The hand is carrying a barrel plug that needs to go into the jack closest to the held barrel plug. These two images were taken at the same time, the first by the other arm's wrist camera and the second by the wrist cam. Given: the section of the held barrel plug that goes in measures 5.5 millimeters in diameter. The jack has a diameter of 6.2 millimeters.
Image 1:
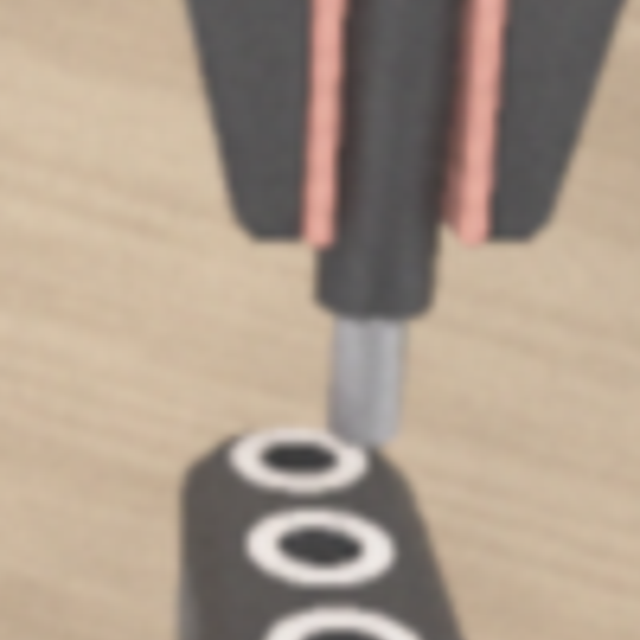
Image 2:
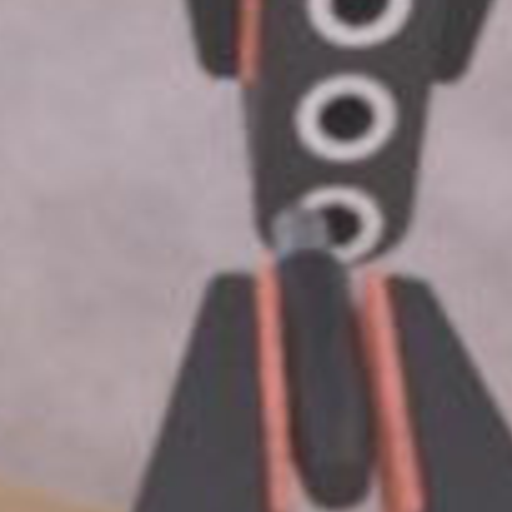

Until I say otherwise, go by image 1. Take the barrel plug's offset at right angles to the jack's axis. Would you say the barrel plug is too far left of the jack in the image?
No
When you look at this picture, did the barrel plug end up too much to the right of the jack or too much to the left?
right
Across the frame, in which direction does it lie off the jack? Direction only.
right
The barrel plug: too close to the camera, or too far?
Too close
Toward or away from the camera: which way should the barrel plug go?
Away from the camera
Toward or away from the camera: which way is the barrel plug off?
Toward the camera
